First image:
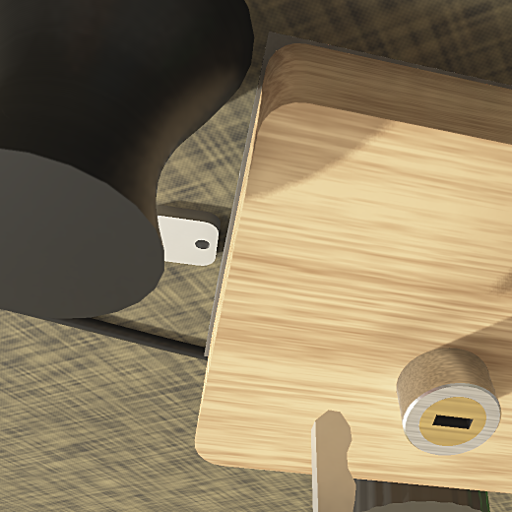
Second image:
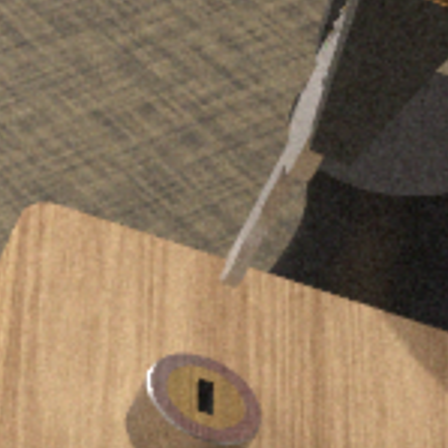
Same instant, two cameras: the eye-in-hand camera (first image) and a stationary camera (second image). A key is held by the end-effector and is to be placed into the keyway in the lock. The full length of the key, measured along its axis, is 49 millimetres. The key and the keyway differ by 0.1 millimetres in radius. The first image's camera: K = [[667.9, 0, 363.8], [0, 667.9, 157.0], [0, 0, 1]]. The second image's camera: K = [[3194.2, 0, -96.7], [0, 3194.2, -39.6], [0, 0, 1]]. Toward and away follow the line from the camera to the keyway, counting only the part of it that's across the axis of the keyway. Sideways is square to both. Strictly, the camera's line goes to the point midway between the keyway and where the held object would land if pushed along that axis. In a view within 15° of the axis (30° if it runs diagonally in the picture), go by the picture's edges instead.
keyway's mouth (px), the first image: (452, 421)
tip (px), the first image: (332, 415)
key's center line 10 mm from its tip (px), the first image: (335, 461)
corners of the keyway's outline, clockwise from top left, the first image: (436, 414), (473, 418), (468, 429), (432, 424)
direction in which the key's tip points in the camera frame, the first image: [-0.09, -0.45, 0.89]
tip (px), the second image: (228, 281)
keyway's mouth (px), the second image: (205, 396)
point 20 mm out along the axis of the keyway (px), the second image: (253, 310)
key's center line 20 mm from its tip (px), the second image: (274, 195)
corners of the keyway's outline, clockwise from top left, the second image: (197, 377), (214, 383), (213, 416), (196, 410)
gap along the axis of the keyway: 4 mm
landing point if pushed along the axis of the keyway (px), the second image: (219, 297)
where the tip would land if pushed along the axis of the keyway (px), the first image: (331, 399)
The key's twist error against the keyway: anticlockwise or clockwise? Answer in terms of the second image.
The twist error is clockwise.
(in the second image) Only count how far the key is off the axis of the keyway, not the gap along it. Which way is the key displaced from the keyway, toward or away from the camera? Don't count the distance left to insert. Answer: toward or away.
away
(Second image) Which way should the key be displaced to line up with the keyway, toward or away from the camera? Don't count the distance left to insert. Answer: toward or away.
toward
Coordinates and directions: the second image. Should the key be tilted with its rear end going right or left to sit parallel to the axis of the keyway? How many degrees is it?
0°
